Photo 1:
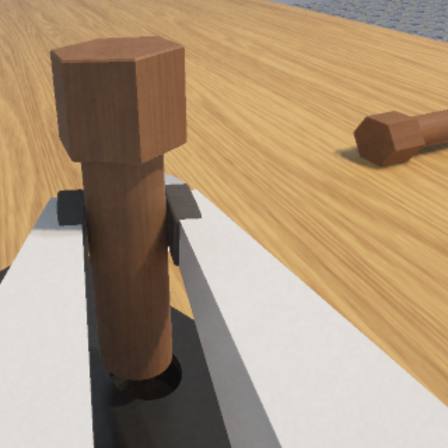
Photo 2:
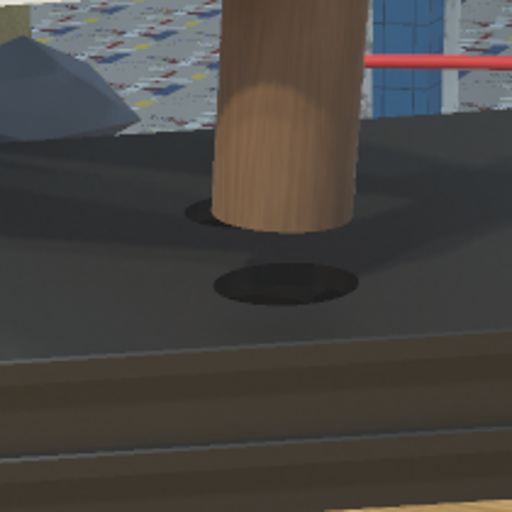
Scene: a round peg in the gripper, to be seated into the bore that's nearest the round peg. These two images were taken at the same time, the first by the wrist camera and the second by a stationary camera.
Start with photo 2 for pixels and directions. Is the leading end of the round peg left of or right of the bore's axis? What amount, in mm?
0.6 mm left
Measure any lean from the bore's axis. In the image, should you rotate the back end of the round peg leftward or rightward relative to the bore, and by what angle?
Leftward, 4°
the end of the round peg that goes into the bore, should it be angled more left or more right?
right
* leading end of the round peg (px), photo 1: (135, 351)
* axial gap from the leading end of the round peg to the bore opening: 9.7 mm
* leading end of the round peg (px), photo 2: (281, 213)
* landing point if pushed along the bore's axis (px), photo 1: (135, 377)
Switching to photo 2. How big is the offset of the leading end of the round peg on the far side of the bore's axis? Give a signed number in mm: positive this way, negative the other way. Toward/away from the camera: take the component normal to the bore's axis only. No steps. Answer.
4.2
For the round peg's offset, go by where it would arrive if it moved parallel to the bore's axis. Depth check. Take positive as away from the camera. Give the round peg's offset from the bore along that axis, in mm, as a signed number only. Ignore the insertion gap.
+4.2
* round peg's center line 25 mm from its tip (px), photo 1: (130, 278)
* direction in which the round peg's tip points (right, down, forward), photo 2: [-0.01, 0.91, 0.42]
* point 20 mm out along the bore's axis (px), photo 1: (145, 316)
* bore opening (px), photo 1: (145, 369)
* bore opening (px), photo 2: (285, 283)
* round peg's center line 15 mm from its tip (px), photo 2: (287, 114)
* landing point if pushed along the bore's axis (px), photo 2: (281, 275)
